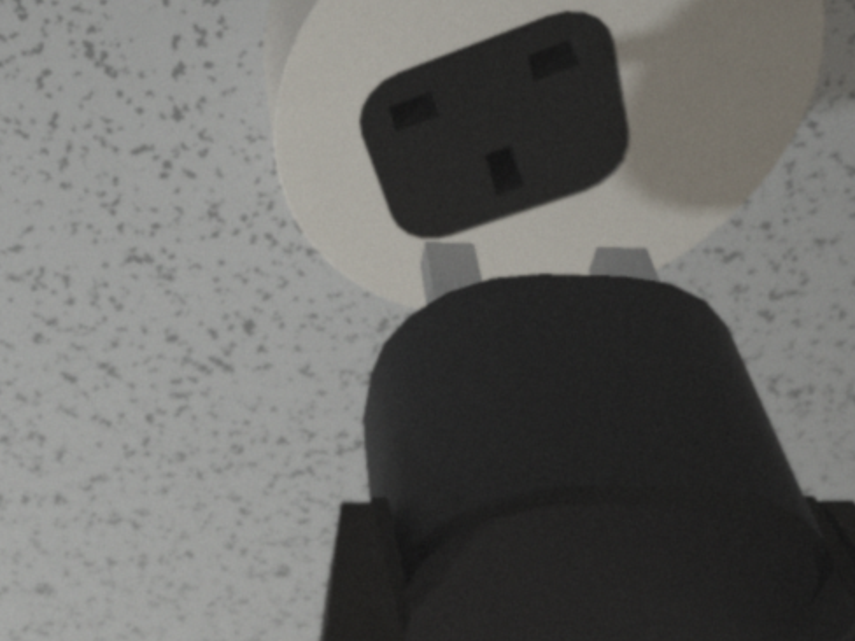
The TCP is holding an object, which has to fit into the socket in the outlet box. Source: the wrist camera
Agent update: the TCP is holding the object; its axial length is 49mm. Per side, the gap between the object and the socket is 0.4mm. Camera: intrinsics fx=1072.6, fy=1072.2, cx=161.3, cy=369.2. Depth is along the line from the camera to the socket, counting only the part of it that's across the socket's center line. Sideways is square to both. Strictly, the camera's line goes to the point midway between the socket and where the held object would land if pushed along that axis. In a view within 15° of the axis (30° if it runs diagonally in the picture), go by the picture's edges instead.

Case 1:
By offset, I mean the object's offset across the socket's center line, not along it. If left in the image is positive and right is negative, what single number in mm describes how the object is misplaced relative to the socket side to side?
+6.2 mm
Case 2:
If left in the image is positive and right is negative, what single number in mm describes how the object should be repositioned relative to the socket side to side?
-6.2 mm
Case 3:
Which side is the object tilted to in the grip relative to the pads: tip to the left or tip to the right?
Right
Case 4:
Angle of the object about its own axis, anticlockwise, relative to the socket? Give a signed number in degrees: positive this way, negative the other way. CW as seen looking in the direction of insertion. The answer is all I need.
-24
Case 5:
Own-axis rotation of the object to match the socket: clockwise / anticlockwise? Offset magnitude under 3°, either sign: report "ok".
Anticlockwise
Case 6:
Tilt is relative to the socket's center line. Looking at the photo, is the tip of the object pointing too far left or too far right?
It's pointing too far right.
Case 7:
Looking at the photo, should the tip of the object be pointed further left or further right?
It should be pointed further left.
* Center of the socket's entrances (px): (495, 134)
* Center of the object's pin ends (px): (514, 308)
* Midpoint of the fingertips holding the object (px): (572, 540)
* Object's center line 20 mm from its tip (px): (541, 415)
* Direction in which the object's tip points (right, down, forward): [0.06, -0.71, 0.70]
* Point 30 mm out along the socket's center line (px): (542, 248)
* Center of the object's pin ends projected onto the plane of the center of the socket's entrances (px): (458, 150)
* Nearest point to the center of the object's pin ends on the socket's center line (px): (559, 291)
